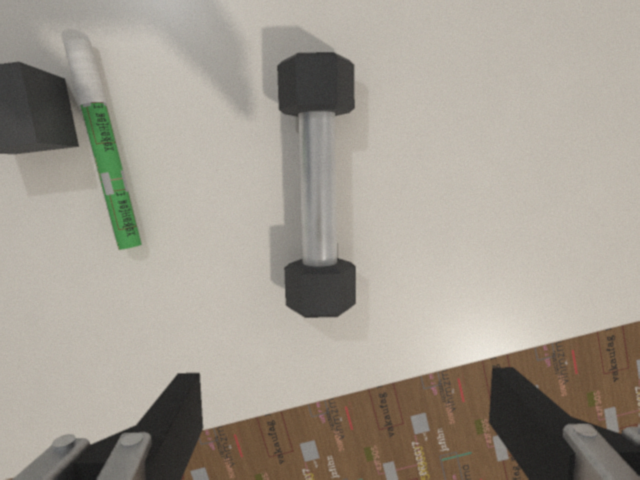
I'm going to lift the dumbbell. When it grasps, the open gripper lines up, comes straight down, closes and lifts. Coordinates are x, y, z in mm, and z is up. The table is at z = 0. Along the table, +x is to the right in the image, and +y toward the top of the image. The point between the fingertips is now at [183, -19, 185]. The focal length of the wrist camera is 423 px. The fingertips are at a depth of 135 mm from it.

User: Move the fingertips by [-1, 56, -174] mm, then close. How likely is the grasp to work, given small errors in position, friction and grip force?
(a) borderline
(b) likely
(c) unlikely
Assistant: b

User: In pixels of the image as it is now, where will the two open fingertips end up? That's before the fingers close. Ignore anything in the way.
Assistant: [261, 193] and [392, 192]

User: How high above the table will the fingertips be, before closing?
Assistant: 11 mm

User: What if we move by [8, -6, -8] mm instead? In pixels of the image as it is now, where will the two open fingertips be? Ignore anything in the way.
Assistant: [233, 404] and [503, 399]

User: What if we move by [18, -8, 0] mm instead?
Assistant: [259, 422] and [543, 417]

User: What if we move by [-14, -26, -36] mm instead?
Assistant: [193, 412] and [417, 408]

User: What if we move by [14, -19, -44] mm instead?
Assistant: [263, 386] and [477, 382]

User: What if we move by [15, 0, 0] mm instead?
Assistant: [249, 400] and [536, 395]

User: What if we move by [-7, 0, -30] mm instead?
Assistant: [203, 359] and [440, 355]

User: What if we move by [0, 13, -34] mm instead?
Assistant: [222, 322] and [456, 319]

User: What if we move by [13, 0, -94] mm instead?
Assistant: [270, 306] and [441, 304]
